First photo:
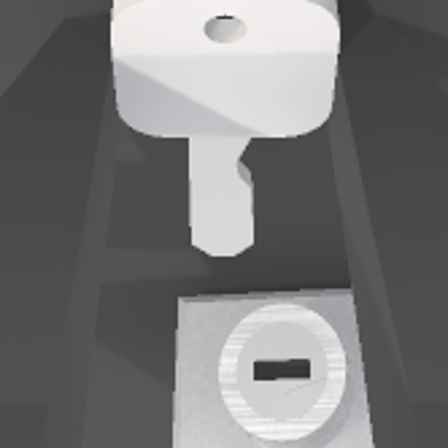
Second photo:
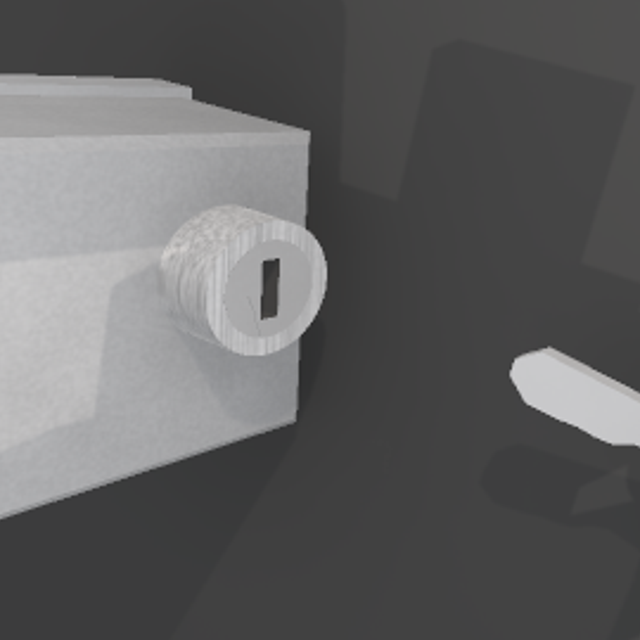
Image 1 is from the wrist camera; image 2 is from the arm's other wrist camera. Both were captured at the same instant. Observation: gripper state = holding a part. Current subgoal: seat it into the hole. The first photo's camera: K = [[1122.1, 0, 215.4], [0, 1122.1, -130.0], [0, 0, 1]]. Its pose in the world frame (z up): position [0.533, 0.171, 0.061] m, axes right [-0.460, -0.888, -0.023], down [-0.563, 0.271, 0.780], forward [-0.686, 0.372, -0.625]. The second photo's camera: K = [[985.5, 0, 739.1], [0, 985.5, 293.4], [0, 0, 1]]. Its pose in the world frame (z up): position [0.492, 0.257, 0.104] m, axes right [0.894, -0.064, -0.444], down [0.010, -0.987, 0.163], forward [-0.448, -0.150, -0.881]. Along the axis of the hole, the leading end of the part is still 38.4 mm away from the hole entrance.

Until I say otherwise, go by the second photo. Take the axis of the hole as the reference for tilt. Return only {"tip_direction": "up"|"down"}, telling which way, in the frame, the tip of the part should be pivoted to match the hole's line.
{"tip_direction": "down"}
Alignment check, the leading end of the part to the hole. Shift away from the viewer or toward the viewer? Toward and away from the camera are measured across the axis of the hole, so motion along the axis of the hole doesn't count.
toward
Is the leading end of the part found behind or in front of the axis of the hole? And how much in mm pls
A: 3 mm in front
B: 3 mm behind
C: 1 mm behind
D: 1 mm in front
B
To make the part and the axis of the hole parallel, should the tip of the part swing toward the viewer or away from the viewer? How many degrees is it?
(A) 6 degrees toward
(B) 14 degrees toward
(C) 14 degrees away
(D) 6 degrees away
C
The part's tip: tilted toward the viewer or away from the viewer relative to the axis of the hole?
toward
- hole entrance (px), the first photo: (281, 369)
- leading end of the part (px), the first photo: (223, 249)
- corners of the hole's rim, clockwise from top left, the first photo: (253, 361), (309, 358), (310, 378), (253, 380)
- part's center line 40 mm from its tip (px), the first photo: (224, 32)
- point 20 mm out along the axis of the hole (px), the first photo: (253, 327)
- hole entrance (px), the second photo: (270, 288)
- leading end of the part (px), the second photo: (516, 364)
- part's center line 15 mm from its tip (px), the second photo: (624, 421)
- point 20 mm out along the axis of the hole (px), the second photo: (381, 329)
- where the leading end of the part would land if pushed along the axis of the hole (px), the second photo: (292, 284)
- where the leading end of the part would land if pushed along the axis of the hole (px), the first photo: (281, 343)
